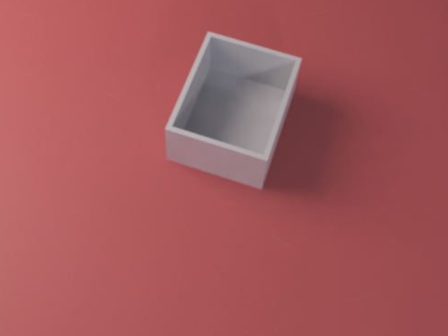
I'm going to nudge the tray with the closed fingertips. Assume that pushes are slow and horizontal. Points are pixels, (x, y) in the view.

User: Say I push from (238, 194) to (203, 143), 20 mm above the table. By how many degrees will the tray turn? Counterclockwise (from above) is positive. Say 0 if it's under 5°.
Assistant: -20
